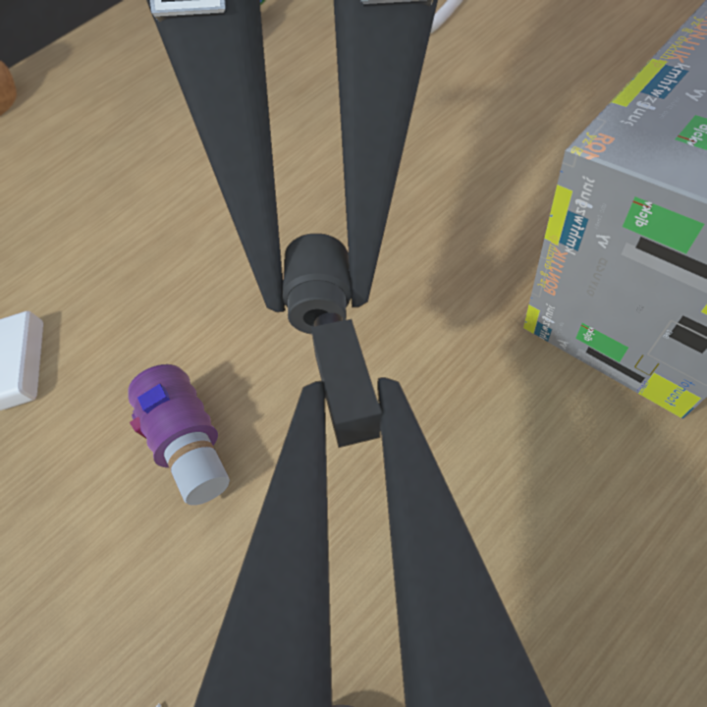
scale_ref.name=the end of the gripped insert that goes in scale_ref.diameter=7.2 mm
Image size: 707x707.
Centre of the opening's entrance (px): (317, 318)
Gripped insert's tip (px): (328, 321)
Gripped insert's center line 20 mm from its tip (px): (347, 391)
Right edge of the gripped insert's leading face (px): (342, 319)
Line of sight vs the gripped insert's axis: 53°
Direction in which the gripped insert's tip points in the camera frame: [-0.24, -0.80, 0.54]
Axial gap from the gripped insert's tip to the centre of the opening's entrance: 9.0 mm
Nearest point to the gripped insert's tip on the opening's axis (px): (317, 345)
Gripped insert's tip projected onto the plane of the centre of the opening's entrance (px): (327, 293)

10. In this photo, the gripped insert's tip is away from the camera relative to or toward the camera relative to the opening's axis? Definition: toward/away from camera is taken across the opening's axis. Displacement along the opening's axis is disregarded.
Toward

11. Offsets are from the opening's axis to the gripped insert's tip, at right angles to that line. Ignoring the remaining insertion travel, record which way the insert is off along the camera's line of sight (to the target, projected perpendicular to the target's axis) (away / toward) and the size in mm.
Toward, 9.7 mm

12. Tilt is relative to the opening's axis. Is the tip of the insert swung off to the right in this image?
No.

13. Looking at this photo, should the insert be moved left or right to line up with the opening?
It should be moved left.

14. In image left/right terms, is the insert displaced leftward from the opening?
No

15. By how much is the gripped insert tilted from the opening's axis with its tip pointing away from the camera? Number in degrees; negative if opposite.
0
